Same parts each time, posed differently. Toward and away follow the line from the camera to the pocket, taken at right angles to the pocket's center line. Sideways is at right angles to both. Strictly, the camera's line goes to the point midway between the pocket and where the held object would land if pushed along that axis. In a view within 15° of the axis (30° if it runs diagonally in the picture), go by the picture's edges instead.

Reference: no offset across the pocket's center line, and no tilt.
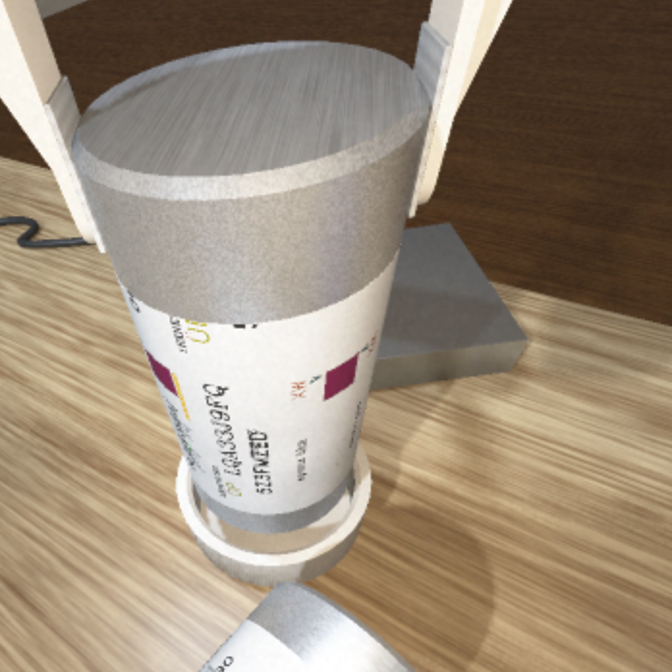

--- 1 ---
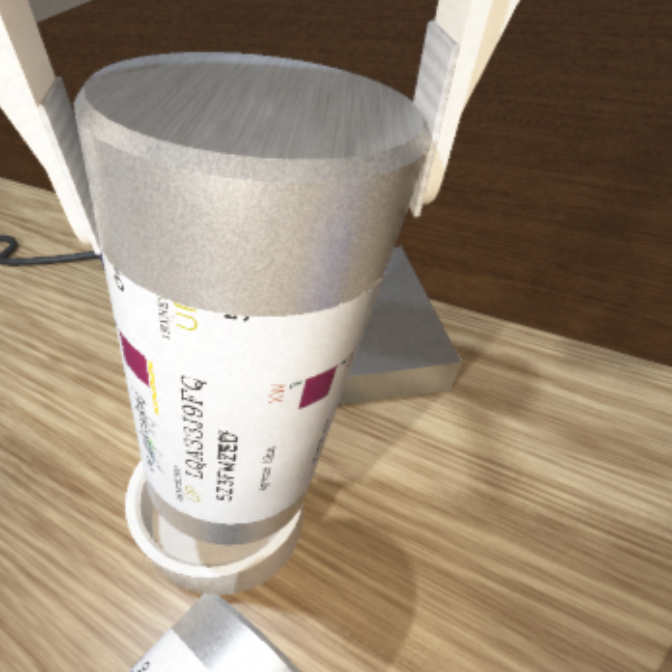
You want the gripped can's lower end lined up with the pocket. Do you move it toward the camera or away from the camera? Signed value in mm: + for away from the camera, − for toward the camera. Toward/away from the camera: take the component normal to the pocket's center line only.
8.1
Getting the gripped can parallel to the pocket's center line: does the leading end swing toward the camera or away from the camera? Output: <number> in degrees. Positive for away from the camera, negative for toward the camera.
1
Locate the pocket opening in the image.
[213, 489]
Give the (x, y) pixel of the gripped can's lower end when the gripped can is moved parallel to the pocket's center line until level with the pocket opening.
[233, 501]

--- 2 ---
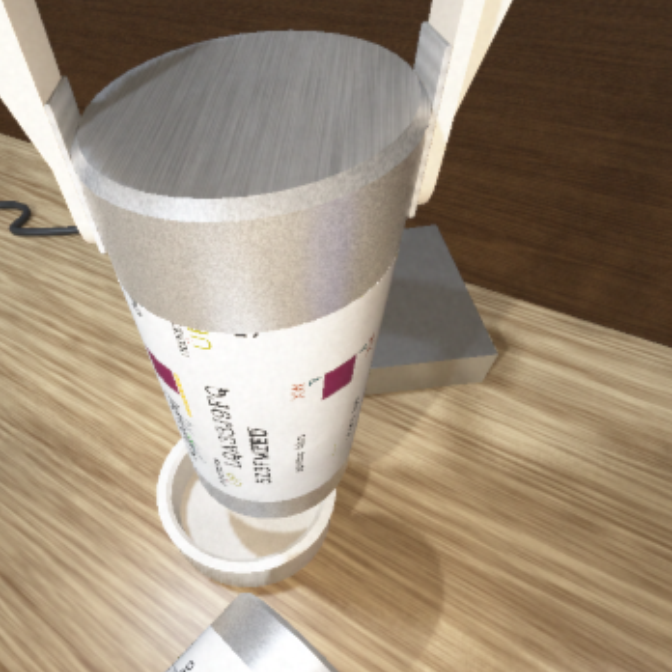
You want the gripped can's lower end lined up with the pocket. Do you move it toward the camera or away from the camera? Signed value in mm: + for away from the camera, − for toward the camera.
-3.8
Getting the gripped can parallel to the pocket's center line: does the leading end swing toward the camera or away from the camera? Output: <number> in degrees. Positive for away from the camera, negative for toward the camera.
0
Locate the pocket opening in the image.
[244, 483]
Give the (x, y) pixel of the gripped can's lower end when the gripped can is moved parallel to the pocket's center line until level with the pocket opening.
[271, 472]

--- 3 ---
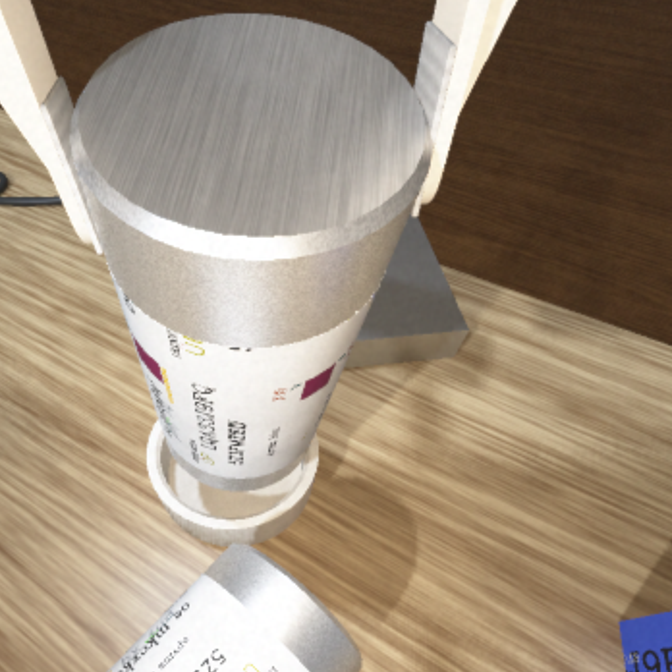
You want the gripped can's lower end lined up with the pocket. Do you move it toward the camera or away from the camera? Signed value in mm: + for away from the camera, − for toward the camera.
-0.1
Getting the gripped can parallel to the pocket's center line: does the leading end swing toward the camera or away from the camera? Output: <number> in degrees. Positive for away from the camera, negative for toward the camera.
-7
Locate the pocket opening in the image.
[232, 447]
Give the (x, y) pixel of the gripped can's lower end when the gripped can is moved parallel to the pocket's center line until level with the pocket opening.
[240, 446]

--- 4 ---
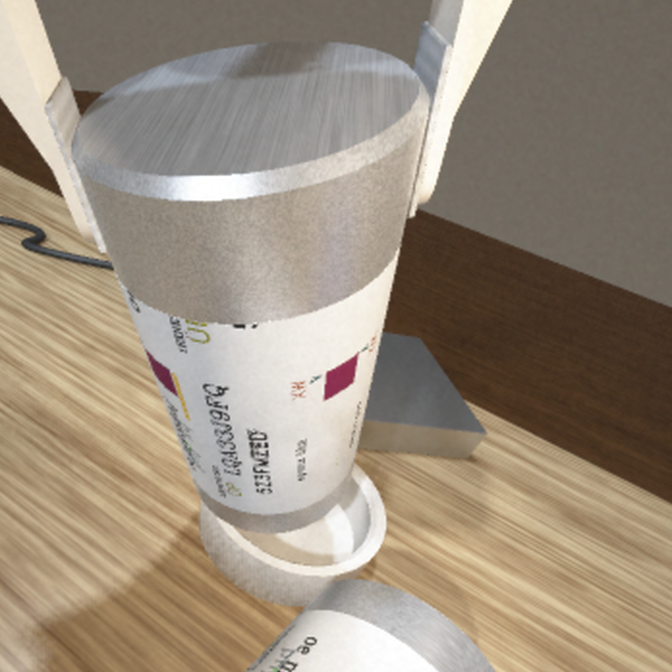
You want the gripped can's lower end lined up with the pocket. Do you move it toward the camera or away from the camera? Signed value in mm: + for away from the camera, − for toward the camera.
6.1
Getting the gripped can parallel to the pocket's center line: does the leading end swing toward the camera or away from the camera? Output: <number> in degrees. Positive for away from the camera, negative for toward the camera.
-17
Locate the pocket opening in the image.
[297, 493]
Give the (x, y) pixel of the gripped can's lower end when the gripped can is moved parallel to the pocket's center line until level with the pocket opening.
[261, 489]

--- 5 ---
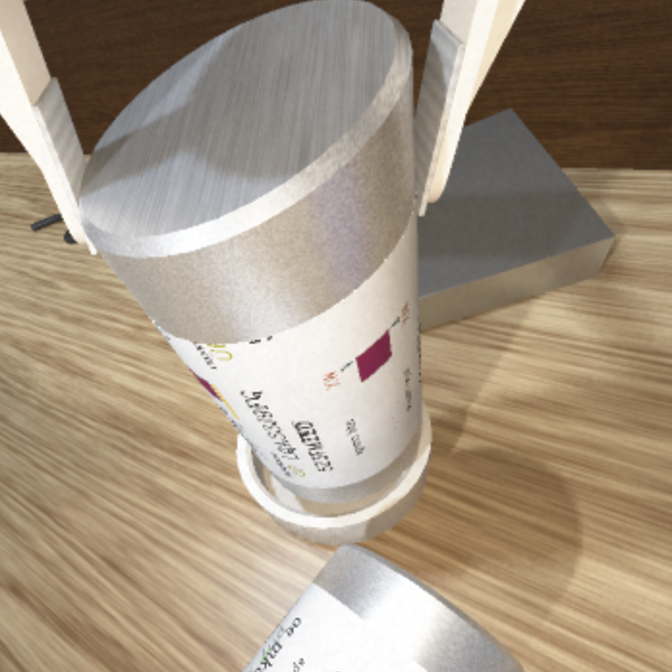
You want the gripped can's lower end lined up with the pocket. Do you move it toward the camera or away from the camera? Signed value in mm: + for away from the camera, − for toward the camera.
2.7
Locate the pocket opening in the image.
[327, 435]
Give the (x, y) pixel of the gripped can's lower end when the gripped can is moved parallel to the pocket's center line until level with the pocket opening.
[339, 438]

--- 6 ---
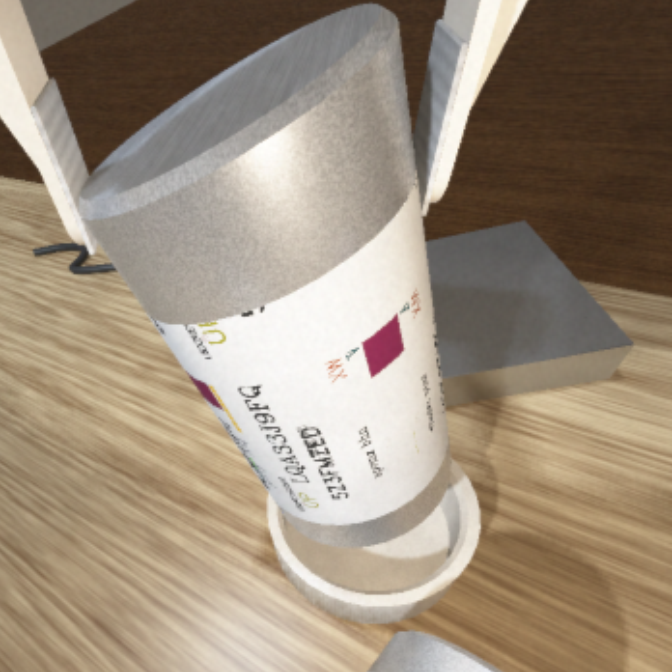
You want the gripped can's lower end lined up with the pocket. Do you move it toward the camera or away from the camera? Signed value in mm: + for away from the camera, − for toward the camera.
-3.5
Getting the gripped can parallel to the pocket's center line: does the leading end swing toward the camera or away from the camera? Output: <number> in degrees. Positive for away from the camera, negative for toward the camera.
2
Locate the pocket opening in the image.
[367, 504]
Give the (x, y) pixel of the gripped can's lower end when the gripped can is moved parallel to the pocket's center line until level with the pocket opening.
[355, 494]

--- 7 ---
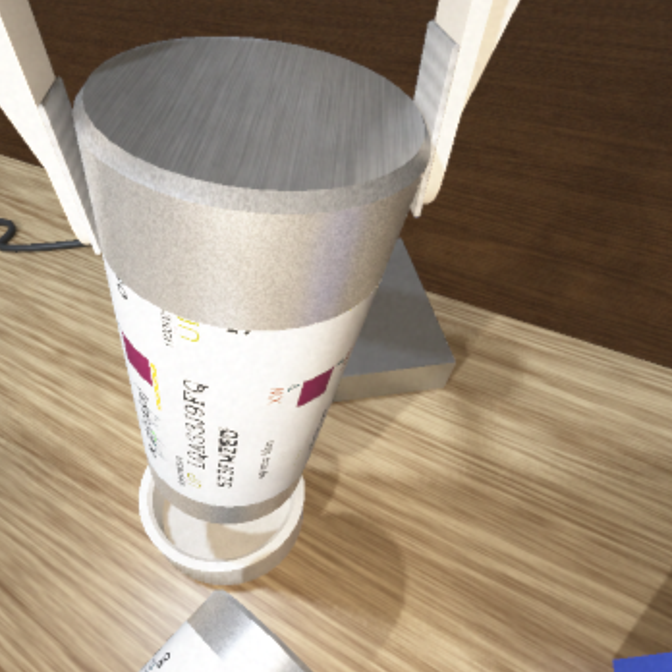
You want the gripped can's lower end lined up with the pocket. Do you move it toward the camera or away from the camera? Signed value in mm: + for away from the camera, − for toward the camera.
3.1
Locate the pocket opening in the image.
[220, 488]
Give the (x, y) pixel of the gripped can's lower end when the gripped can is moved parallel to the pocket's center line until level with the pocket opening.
[235, 490]
